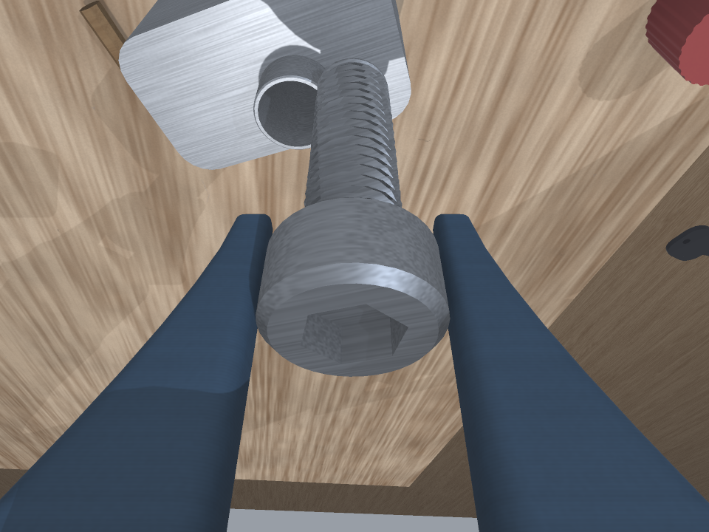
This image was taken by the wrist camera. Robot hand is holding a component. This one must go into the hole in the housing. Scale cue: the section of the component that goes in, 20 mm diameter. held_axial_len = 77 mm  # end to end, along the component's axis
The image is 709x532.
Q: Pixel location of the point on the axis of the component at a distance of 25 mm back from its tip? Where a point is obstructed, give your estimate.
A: (352, 145)
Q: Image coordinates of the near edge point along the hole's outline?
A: (295, 81)
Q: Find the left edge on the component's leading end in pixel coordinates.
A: (319, 88)
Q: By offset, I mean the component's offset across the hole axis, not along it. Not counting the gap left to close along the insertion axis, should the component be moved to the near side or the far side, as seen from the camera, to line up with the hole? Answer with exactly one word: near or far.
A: far
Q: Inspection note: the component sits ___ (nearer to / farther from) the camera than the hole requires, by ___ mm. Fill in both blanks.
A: Nearer to, 9.1 mm
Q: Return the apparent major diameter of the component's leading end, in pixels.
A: 66
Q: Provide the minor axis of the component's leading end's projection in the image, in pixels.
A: 63
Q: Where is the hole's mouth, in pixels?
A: (294, 115)
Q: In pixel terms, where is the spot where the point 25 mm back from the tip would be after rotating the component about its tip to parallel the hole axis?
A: (352, 145)
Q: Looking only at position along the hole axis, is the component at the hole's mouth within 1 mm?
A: yes
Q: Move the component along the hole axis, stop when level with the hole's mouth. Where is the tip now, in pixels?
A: (352, 92)
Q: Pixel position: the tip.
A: (352, 92)
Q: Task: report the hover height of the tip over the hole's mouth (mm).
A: 0.2
